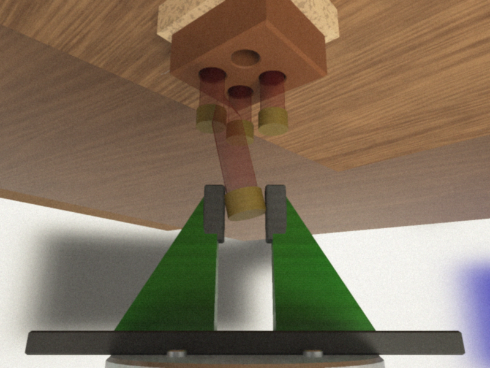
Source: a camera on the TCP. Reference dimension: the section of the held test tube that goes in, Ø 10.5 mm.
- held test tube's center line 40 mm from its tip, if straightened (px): (219, 208)
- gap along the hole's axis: 24.0 mm
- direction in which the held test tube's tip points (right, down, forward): [-0.21, -0.93, 0.30]
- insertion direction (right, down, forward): [0.00, -0.96, 0.29]
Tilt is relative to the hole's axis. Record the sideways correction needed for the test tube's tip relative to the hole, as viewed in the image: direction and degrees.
Right, 12°
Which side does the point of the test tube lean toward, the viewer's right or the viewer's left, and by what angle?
The viewer's left, 12°
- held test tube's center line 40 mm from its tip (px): (245, 205)
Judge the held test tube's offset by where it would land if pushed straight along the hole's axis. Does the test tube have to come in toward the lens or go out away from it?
out
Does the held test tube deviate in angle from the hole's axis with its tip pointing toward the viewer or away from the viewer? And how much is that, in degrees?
away, 2°
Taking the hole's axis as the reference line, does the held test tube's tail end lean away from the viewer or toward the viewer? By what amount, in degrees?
toward, 2°
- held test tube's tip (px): (221, 97)
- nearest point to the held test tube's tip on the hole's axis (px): (245, 113)
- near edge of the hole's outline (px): (245, 50)
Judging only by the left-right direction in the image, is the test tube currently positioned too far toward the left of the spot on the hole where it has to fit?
Yes
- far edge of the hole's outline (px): (244, 67)
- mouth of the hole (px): (245, 59)
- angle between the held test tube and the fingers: 13°
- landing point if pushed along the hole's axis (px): (222, 39)
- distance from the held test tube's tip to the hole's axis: 14.6 mm
